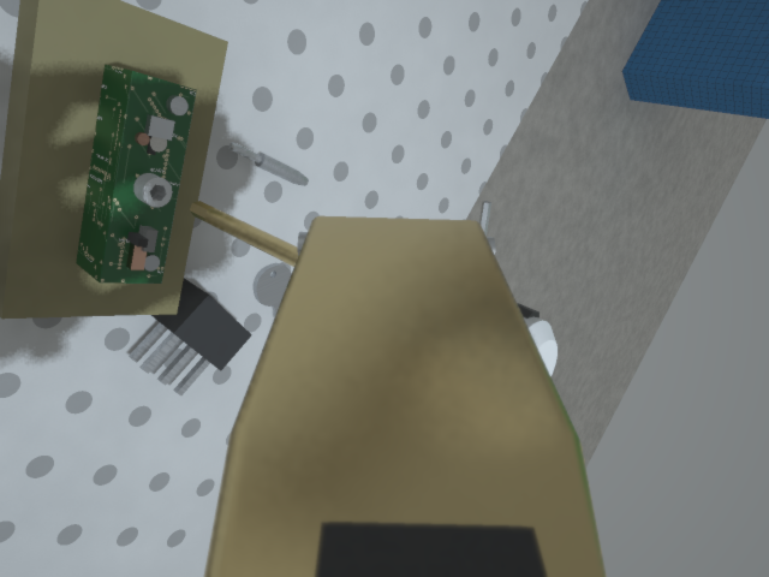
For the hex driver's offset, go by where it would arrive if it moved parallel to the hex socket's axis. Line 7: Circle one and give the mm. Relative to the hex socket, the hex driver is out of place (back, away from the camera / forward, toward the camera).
Back, away from the camera, 4 mm
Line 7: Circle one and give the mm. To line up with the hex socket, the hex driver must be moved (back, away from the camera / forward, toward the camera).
Forward, toward the camera, 4 mm
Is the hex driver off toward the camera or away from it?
away
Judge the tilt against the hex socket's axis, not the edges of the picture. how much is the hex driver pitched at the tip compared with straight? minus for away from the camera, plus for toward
+2°
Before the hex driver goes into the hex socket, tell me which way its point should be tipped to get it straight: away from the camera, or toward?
Away
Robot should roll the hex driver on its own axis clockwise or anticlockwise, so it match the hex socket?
clockwise
